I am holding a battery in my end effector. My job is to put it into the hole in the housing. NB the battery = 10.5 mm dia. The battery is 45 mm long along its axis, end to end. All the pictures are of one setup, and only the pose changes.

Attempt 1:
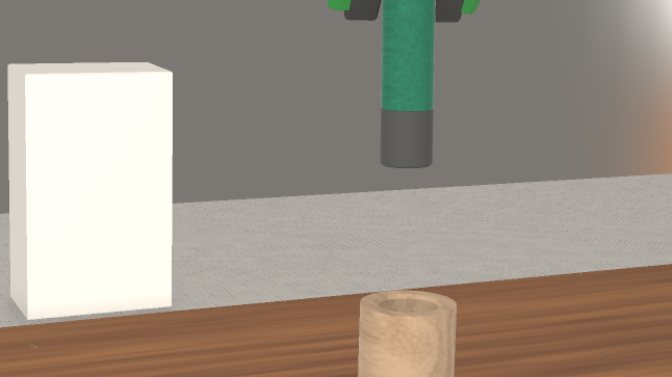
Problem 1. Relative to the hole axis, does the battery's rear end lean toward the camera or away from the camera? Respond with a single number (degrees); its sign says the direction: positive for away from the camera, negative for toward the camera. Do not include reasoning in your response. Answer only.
2

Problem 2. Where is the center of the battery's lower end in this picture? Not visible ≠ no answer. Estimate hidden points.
(406, 164)

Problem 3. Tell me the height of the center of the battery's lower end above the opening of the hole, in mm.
29 mm

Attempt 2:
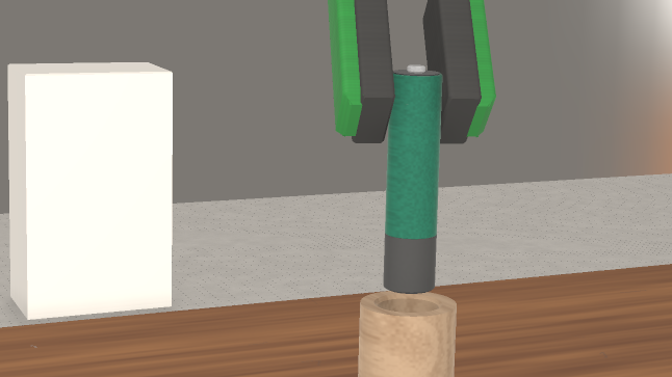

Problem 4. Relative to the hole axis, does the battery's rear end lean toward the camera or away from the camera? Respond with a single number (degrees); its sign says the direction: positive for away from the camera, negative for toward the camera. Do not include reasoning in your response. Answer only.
0

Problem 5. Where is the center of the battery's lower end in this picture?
(408, 287)

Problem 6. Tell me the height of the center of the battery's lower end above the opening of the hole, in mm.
3 mm

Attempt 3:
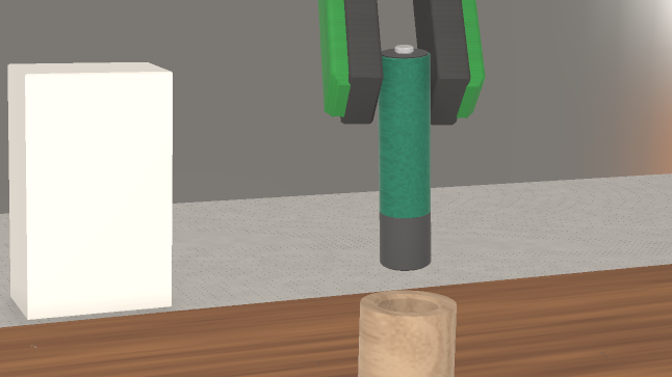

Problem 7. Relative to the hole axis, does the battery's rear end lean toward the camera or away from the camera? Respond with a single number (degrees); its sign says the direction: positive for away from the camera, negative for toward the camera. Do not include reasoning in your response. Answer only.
-6

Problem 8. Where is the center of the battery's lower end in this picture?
(405, 263)

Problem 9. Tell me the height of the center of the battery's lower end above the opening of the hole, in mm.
7 mm

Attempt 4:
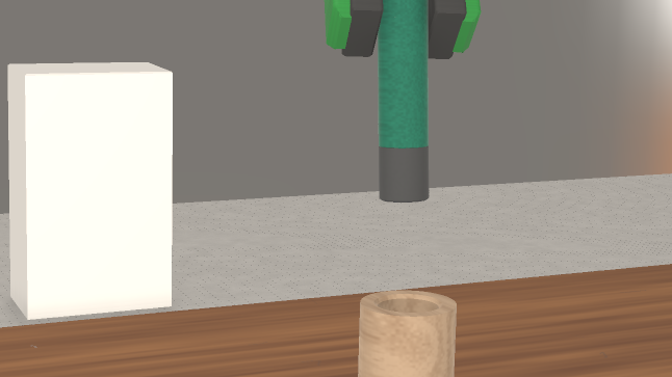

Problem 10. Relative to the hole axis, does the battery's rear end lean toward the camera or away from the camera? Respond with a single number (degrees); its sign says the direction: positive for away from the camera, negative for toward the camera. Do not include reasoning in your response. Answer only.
4

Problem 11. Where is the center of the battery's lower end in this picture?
(404, 199)

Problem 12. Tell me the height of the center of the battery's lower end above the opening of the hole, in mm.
19 mm

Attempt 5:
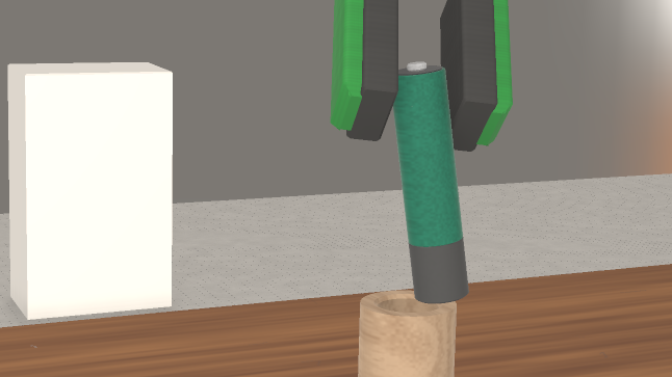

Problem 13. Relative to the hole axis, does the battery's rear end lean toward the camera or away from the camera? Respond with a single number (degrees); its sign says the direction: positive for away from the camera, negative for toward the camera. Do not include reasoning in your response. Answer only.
-2

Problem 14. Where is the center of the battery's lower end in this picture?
(442, 296)

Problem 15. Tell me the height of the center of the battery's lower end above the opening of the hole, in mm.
6 mm

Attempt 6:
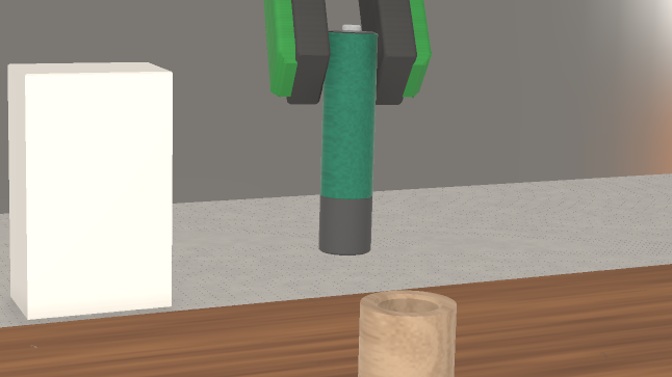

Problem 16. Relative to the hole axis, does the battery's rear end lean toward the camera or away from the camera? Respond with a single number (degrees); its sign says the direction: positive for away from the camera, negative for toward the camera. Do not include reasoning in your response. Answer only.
3

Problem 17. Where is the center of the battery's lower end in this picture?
(344, 250)

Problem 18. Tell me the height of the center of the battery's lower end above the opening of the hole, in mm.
11 mm
